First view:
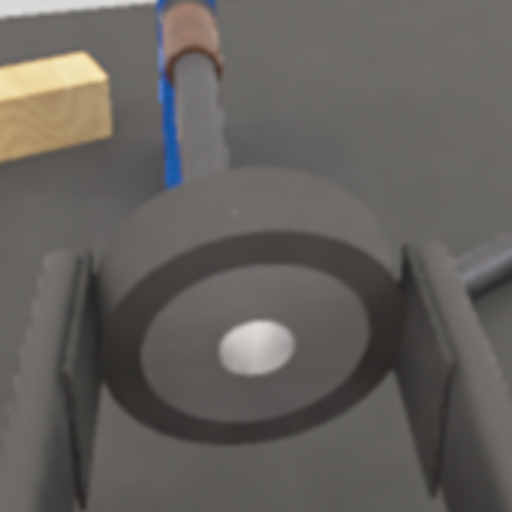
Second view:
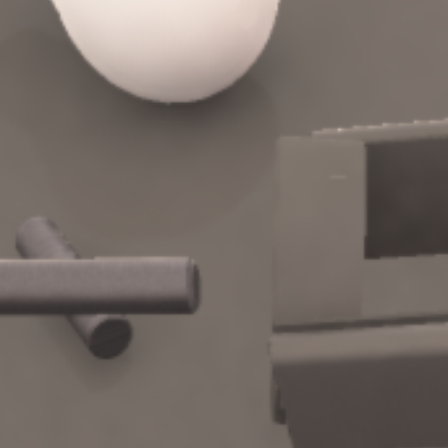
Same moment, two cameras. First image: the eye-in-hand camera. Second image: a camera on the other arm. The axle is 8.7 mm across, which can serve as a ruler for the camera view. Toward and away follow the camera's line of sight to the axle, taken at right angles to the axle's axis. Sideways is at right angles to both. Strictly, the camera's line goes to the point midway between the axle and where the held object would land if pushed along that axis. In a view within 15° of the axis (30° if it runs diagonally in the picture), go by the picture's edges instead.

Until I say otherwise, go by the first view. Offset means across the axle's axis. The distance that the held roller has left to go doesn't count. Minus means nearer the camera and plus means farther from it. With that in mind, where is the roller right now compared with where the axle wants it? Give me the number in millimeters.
+2.6 mm
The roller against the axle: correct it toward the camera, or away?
toward the camera
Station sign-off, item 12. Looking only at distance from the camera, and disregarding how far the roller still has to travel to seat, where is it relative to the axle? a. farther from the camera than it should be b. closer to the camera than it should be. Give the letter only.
a
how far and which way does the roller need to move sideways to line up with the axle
3.2 mm left
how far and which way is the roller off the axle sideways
3.2 mm right
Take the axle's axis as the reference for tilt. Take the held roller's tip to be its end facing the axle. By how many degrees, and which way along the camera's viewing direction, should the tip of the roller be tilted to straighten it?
7.8° away from the camera
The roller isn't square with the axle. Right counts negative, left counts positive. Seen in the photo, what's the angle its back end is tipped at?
-2.7°
